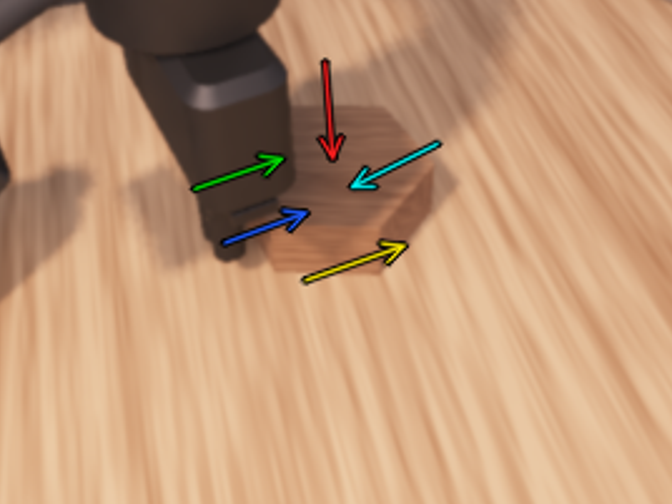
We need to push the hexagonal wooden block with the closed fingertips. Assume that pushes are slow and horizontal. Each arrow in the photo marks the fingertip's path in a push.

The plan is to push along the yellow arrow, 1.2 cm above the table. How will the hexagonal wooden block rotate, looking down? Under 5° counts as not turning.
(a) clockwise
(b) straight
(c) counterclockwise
c
